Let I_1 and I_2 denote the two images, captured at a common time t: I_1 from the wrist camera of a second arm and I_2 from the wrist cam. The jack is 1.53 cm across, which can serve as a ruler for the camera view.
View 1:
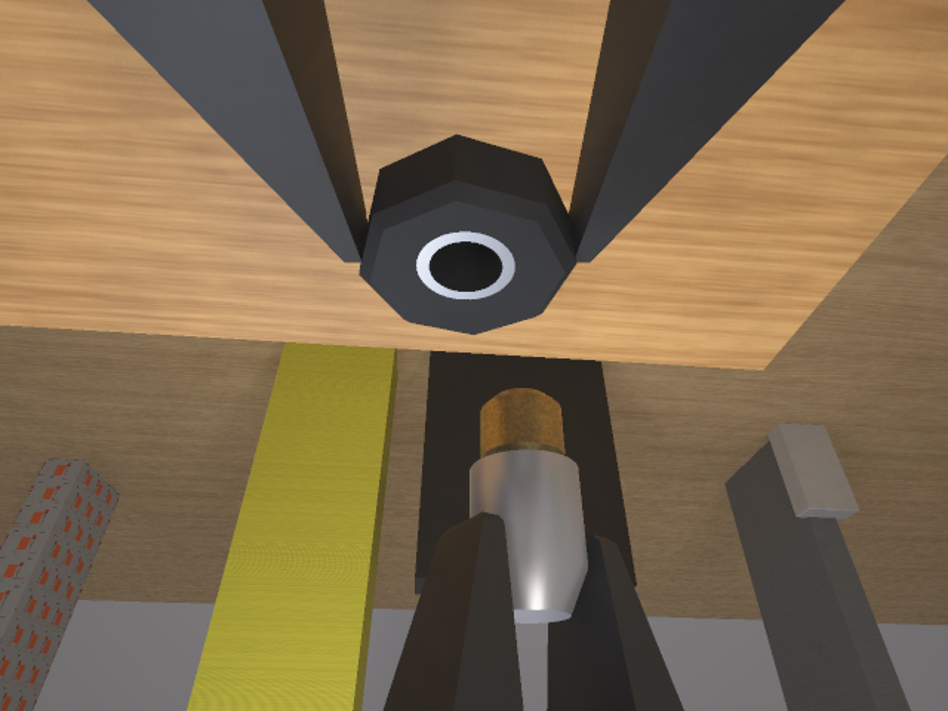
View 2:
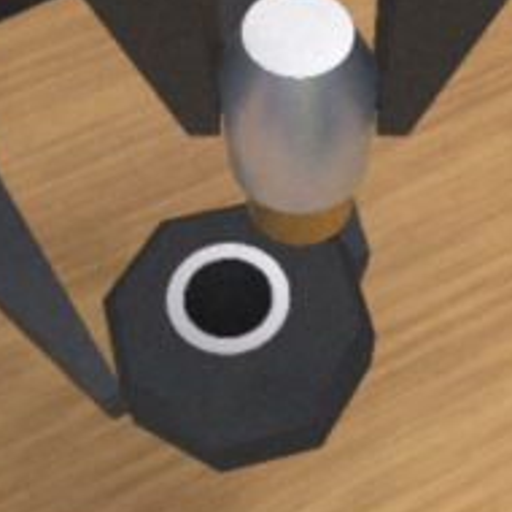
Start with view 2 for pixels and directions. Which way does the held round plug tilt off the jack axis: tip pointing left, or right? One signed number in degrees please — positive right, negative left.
0

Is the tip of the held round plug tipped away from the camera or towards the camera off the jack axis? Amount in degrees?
0°

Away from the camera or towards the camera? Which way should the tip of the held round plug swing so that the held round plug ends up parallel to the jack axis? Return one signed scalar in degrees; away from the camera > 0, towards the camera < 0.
0
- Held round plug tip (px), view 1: x=520, y=402
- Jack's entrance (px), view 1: x=465, y=268
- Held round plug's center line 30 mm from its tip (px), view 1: x=528, y=567
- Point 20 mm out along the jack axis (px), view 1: x=464, y=347
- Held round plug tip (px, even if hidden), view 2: x=299, y=206
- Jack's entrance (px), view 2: x=228, y=297
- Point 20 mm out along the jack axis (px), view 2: x=219, y=238
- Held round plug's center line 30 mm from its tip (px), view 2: x=298, y=73
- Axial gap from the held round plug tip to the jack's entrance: 28.3 mm
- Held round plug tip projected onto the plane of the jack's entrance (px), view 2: x=300, y=294
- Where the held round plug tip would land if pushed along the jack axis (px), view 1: x=514, y=287
